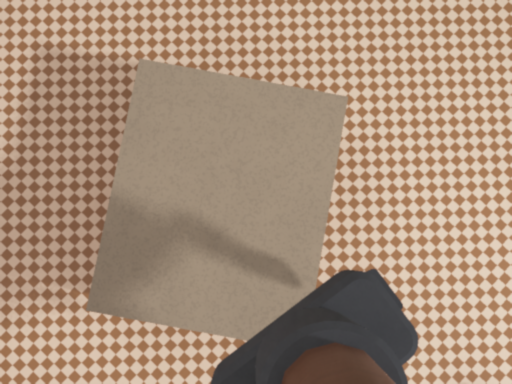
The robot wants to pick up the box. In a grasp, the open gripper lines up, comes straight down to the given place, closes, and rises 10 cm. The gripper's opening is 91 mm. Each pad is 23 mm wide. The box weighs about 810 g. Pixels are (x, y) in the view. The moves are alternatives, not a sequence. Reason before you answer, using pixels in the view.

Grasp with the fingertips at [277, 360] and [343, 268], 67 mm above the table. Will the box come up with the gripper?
Way in: clear.
The fingers overlap it by 28 mm from their tips.
They meet a corner or a slope.
That's too steep for friction to hold.
Answer: No

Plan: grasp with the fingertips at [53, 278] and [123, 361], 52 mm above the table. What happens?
Way in: clear.
Between the pads: nothing. They close 3 mm to the side of it.
Answer: The fingers miss it, and close on air.
